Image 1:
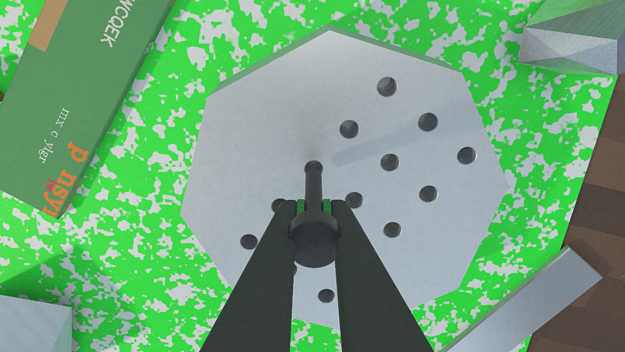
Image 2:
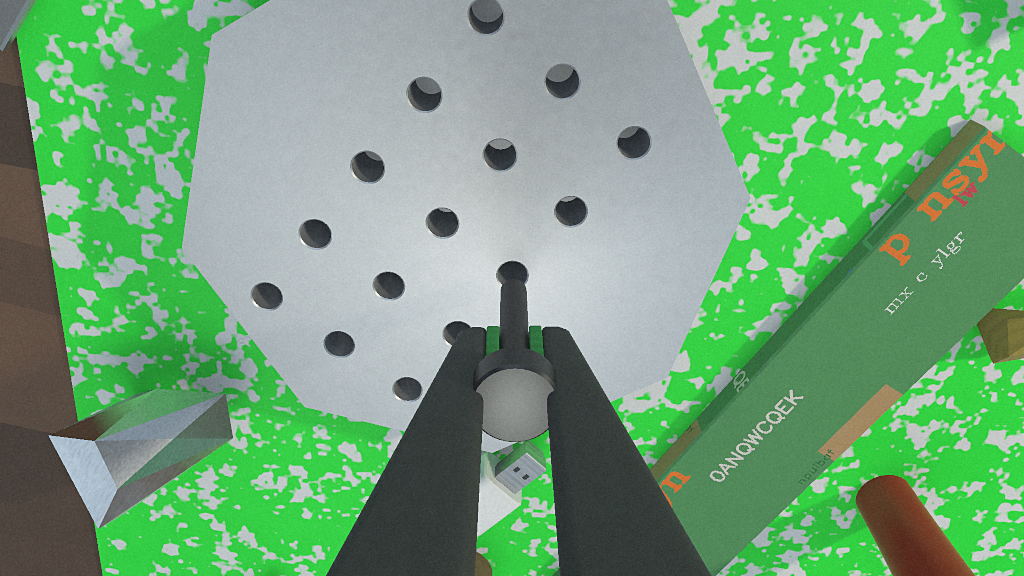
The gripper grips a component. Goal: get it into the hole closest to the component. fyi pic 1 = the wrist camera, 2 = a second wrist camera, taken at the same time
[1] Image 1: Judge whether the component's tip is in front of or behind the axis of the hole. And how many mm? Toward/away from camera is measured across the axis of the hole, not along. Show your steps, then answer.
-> Image 1: leading end at (313, 175), hole at (313, 169)
Image 2: leading end at (513, 290), hole at (512, 275)
Let g be the gap along the axis, d the offset away from image 1's camera, and s the offset to the right in image 1
s ≈ -0.2 mm
In image 1 it looks 2.1 mm out along the axis: 0.36 g + 0.93 d = 2.1
In image 2 it looks 3.1 mm out along the axis: 0.43 g - 0.9 d = 3.1
Solving: g = 6.6 mm, d = -0.3 mm
So: 0.3 mm in front
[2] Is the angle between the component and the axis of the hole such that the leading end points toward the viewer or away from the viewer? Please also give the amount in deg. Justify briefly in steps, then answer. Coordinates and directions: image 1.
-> Leading end at (313, 175)
30 mm back along its center line: (314, 217)
If it were straight, that would be at (313, 214)
The difference has a component of 3.5 px away from the viewer
At about 3.09 px/mm, that's 3.5 / 3.09 = 1.1 mm
Its rear end leans asin(1.1 / 30) = 2° that way, so its leading end points toward the viewer
So: 2° toward
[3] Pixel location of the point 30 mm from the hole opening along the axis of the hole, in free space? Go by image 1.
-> (314, 205)
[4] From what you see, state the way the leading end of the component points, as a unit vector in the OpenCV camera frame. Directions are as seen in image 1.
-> [0.00, -0.41, 0.91]
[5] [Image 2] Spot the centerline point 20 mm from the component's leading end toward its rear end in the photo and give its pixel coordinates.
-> (514, 333)
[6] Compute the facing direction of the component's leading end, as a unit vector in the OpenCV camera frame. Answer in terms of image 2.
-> [0.00, -0.41, 0.91]
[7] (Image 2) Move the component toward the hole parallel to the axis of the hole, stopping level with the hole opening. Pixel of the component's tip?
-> (513, 276)
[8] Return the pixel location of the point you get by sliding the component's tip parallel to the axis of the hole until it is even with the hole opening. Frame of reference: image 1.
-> (313, 168)
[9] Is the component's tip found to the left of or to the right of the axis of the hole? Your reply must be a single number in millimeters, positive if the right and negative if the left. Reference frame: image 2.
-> 0.2
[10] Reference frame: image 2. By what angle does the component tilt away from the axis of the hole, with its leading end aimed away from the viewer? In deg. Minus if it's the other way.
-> 2
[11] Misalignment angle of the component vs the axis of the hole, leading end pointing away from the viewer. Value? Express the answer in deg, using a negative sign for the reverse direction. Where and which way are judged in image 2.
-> 2
